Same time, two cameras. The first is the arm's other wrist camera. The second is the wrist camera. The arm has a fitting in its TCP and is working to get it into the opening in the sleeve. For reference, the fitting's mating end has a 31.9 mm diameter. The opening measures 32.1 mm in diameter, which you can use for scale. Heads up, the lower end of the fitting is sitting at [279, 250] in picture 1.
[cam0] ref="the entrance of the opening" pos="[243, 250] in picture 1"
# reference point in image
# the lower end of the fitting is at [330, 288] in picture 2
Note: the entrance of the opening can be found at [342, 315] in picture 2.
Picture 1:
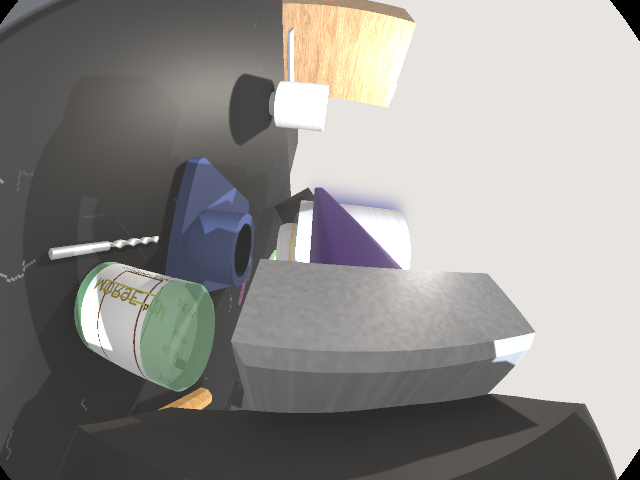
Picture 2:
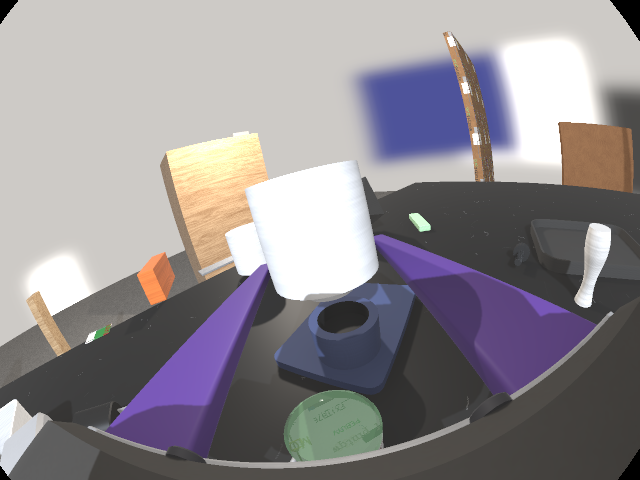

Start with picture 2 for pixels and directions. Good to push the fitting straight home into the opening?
Not yet. Tilt the fitting's rear end 4° nearer to the camera, pivoting on its leading end. Shift the fitting 4.0 mm to the right and 1.0 mm further from the camera. Then slide it straight in.
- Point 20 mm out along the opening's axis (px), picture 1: [276, 255]
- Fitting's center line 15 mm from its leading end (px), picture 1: [305, 252]
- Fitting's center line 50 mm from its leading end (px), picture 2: [307, 201]
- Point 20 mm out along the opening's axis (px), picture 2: [337, 288]
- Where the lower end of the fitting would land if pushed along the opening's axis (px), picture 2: [336, 318]
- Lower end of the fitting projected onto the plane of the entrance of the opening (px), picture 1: [243, 245]

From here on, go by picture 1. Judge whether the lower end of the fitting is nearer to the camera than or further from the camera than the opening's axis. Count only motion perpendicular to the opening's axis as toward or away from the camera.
Nearer
